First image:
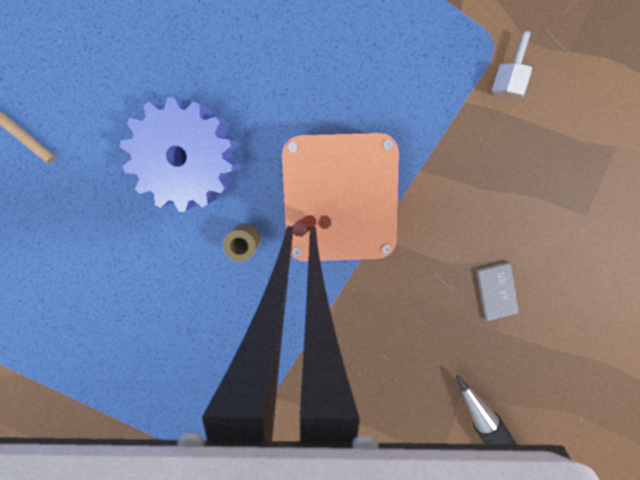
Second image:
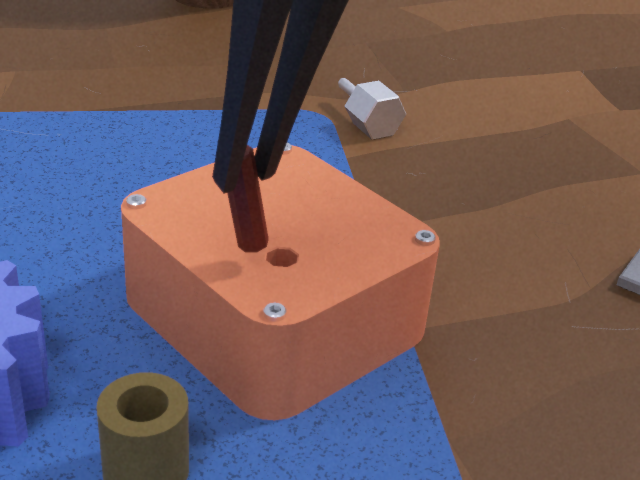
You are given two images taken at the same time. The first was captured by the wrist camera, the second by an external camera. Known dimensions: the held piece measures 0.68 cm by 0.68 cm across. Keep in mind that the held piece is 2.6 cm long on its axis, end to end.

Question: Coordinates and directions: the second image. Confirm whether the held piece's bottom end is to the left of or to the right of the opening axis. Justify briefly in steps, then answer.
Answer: Tip at [253, 244], opening at [281, 256]
Gap along the axis ≈ 5.6 mm
Pushed straight in, it lands at [252, 264]
Its miss has a component of 28.5 px to the left
Scale that way ≈ 4.24 px/mm
Offset = 28.5 / 4.24 = 6.7 mm
Final answer: left
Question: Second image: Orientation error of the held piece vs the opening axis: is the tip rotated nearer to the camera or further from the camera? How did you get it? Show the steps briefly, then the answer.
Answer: Tip at [253, 244]
20 mm back along its center line: [240, 173]
If it were straight, that would be at [256, 169]
The difference has a component of 3.5 px nearer to the camera
At about 2.35 px/mm, that's 3.5 / 2.35 = 1.5 mm
Its tail end leans asin(1.5 / 20) = 4° that way, so its tip points further from the camera
Final answer: further
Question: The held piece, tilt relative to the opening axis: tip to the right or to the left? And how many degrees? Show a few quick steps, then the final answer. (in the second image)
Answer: Tip at [253, 244]
20 mm back along its center line: [240, 173]
If it were straight, that would be at [256, 169]
The difference has a component of 15.6 px to the left
At about 4.6 px/mm, that's 15.6 / 4.6 = 3.4 mm
Its tail end leans asin(3.4 / 20) = 10° that way, so its tip points to the right
Final answer: 10 degrees right
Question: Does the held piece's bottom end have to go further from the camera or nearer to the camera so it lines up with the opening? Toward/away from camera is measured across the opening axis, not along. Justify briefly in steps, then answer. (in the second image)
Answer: Tip at [253, 244], opening at [281, 256]
Gap along the axis ≈ 5.6 mm
Pushed straight in, it lands at [252, 264]
Its miss has a component of 8.8 px nearer to the camera
Scale that way ≈ 2.49 px/mm
Offset = 8.8 / 2.49 = 3.5 mm
Final answer: further
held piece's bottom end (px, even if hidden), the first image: [310, 221]
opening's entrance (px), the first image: [324, 222]
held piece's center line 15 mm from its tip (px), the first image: [304, 225]
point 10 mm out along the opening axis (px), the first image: [324, 226]
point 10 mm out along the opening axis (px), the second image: [283, 221]
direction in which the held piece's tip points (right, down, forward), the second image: [0.10, 0.77, 0.63]
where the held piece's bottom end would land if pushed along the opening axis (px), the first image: [310, 219]
